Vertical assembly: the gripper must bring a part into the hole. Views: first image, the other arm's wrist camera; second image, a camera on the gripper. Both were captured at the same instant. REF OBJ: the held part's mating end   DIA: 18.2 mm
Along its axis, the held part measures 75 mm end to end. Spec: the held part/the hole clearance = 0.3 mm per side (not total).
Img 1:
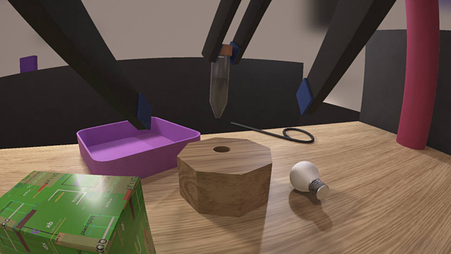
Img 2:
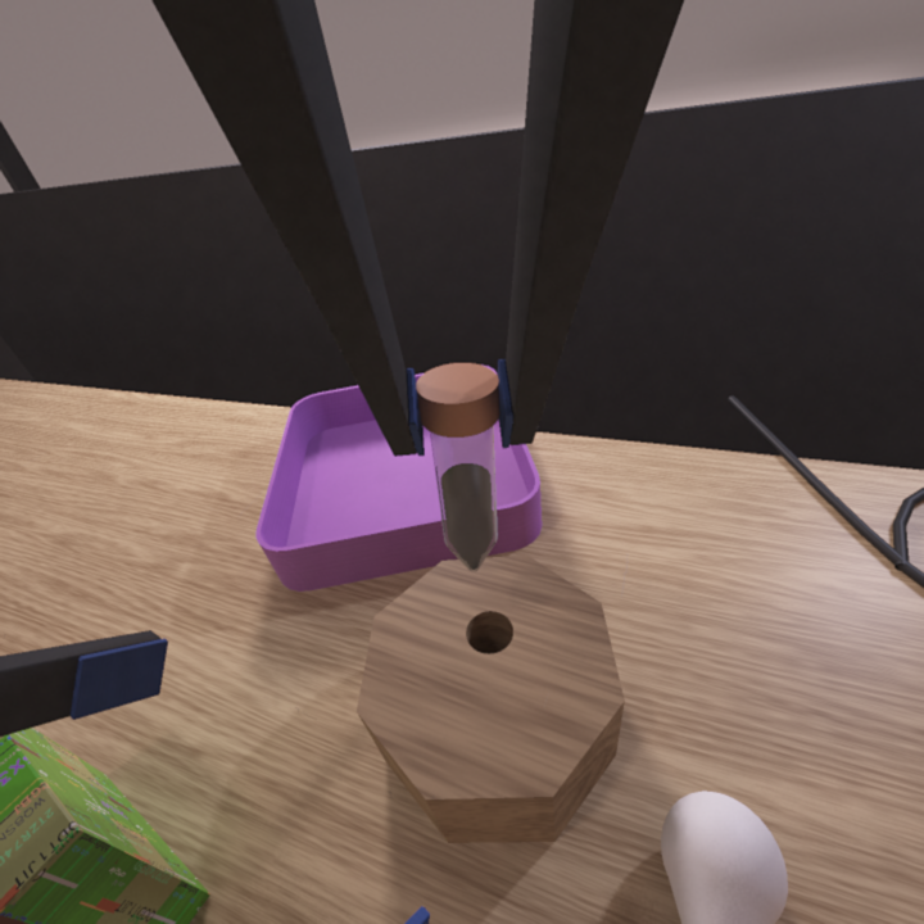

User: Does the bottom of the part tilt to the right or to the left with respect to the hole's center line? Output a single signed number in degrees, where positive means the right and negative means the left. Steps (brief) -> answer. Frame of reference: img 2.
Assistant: Bottom at (473, 566)
50 mm back along its center line: (463, 456)
If it were straight, that would be at (453, 458)
The difference has a component of 10.3 px to the right
At about 3.38 px/mm, that's 10.3 / 3.38 = 3.0 mm
Its rear end leans asin(3.0 / 50) = 3° that way, so its bottom points to the left
Final answer: -3
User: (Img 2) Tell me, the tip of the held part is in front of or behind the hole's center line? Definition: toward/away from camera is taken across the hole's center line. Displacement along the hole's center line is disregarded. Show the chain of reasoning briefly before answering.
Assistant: Img 2: bottom at (473, 566), hole at (489, 631)
Img 1: bottom at (217, 117), hole at (222, 149)
Let g be the gap along the axis, d the offset away from img 2's camera, and s the offset to the right in img 2
s ≈ -1.6 mm
In img 2 it looks 22.7 mm out along the axis: 0.54 g + 0.84 d + 0.01 s = 22.7
In img 1 it looks 32.6 mm out along the axis: 0.93 g + 0.26 d + 0.26 s = 32.6
Solving: g = 34.1 mm, d = 5.1 mm
Final answer: Behind
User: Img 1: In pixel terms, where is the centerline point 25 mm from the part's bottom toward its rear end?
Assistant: (218, 93)
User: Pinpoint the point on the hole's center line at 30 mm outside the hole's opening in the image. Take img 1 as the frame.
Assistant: (222, 122)
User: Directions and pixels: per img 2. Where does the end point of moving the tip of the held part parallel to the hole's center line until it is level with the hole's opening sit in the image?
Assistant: (483, 620)
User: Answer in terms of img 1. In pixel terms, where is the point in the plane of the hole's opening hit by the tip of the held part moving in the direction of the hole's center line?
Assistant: (217, 148)
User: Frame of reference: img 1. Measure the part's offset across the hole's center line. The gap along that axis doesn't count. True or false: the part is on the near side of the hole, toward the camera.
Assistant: False
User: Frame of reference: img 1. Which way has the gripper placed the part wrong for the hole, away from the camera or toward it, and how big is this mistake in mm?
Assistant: Away from the camera, 2.8 mm.
